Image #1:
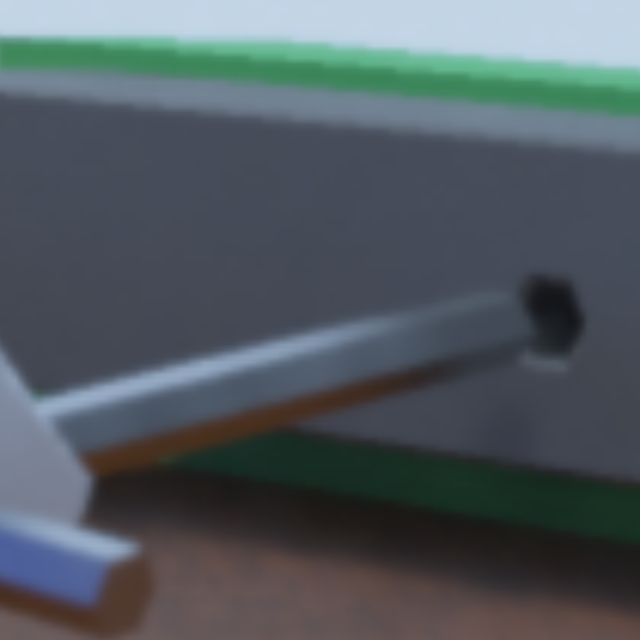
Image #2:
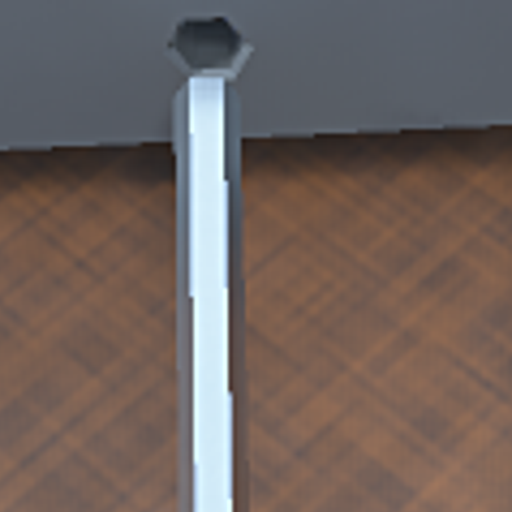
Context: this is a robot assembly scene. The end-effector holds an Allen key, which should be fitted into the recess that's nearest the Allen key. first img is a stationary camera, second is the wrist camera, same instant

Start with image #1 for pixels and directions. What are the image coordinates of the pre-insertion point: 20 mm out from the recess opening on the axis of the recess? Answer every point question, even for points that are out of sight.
[352, 335]

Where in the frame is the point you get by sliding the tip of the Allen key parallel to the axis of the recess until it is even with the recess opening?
[546, 323]

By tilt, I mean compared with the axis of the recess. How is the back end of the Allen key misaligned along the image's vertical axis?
Tilted down

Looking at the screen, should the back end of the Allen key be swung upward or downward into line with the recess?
upward

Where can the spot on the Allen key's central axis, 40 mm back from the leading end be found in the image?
[93, 432]

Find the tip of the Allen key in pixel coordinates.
[506, 326]

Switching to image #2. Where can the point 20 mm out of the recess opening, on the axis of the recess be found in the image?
[202, 256]

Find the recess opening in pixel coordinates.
[208, 50]

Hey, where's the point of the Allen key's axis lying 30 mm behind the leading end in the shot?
[213, 446]

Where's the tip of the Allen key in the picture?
[207, 93]

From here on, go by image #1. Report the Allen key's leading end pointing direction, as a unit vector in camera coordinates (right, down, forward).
[0.63, -0.16, 0.76]

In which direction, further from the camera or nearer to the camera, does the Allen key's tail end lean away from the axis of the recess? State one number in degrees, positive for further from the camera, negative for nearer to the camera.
-0.3

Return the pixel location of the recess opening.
[546, 322]

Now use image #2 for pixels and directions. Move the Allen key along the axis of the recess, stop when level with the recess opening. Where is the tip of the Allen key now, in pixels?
[208, 51]
